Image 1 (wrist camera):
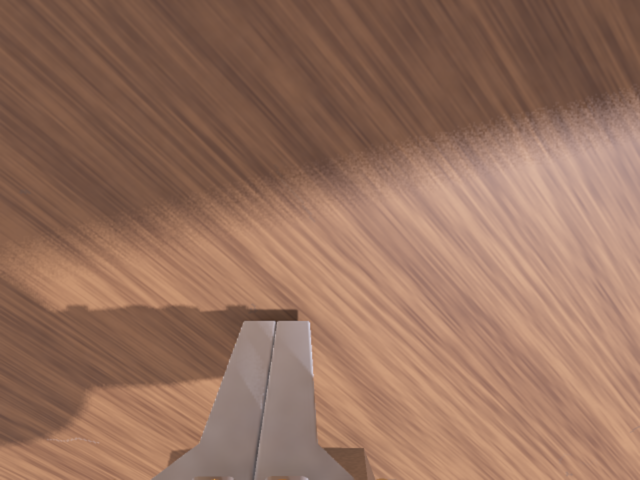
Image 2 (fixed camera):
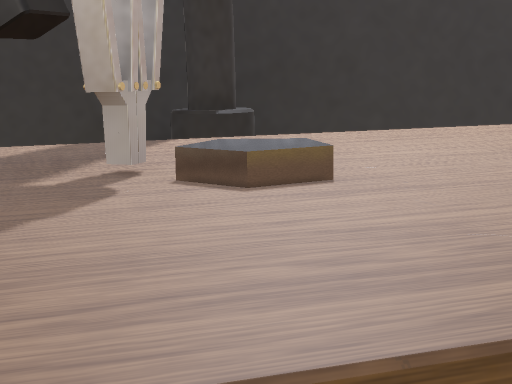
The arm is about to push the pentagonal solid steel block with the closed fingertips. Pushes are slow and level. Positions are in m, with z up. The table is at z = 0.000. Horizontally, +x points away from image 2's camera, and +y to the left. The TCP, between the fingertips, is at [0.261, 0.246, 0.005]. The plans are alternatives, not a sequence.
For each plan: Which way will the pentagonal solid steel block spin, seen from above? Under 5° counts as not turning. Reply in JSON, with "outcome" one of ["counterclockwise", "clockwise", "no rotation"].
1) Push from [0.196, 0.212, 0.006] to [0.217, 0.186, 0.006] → {"outcome": "no rotation"}
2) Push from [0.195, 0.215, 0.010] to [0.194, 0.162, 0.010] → {"outcome": "counterclockwise"}
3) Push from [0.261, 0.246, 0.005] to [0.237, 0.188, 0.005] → {"outcome": "no rotation"}
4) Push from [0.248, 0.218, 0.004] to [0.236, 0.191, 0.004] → {"outcome": "no rotation"}
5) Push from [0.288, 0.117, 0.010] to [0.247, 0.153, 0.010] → {"outcome": "no rotation"}
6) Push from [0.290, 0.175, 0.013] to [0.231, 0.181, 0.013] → {"outcome": "counterclockwise"}
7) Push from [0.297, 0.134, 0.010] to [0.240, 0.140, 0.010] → {"outcome": "clockwise"}
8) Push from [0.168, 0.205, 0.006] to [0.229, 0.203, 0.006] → {"outcome": "clockwise"}
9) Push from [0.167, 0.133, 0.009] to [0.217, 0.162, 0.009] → {"outcome": "no rotation"}
